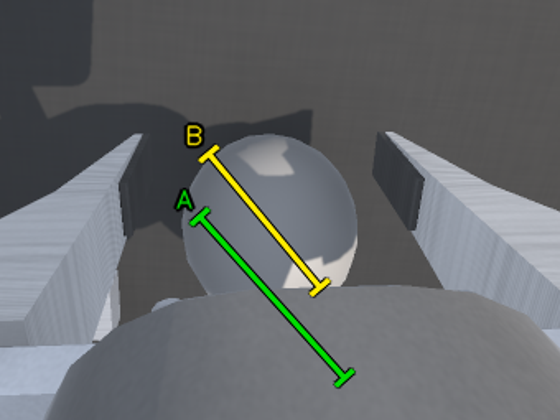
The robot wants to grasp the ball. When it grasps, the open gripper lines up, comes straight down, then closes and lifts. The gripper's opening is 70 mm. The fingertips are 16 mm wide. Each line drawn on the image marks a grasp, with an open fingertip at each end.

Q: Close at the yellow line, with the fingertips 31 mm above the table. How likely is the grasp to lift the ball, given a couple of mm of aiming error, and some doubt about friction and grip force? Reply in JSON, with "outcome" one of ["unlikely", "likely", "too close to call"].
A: {"outcome": "likely"}
